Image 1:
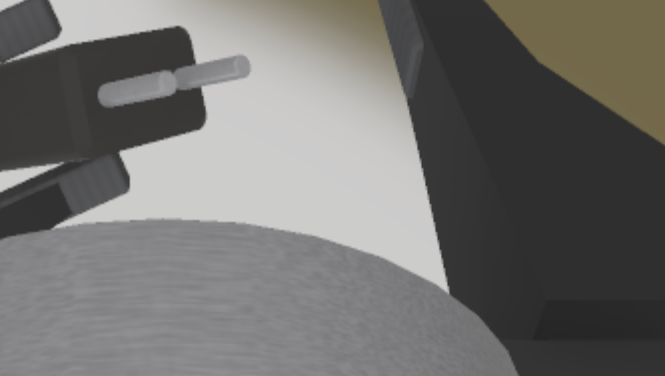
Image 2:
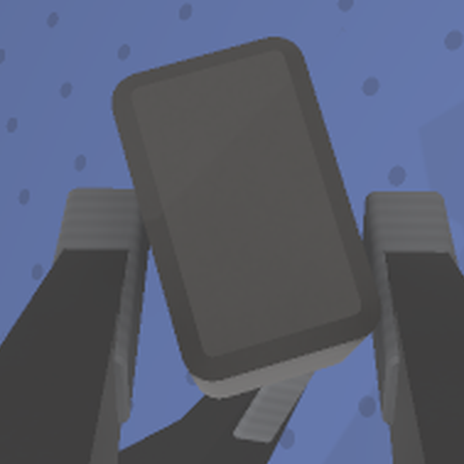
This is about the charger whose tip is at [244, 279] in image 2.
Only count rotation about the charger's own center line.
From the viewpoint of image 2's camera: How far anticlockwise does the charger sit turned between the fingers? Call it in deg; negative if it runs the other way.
17
